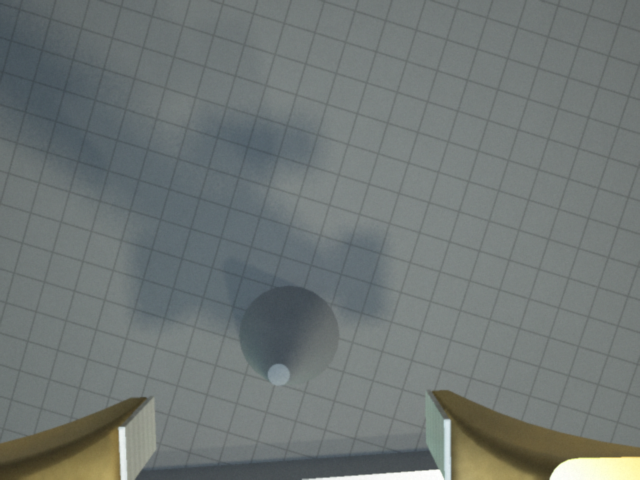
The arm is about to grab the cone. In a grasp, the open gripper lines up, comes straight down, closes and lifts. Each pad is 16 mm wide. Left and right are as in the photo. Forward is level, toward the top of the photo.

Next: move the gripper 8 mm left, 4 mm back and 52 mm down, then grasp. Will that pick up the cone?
No.

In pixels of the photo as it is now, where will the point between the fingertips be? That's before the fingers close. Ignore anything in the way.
(279, 371)
